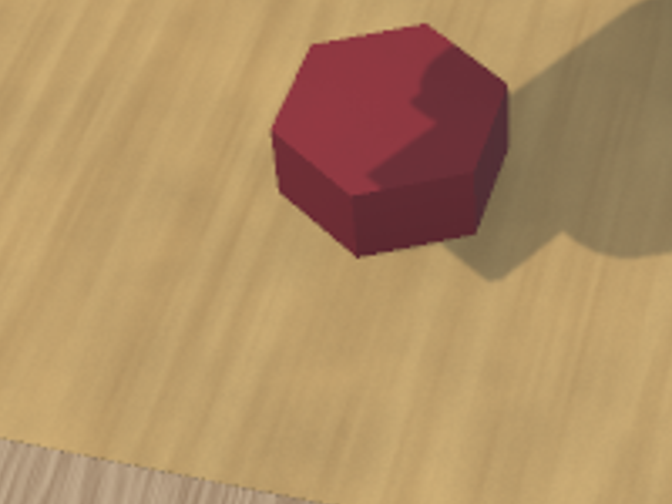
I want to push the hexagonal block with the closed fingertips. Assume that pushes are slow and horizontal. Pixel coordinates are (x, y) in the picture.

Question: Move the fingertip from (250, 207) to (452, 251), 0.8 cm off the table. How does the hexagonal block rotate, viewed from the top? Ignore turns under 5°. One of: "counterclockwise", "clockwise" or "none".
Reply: counterclockwise
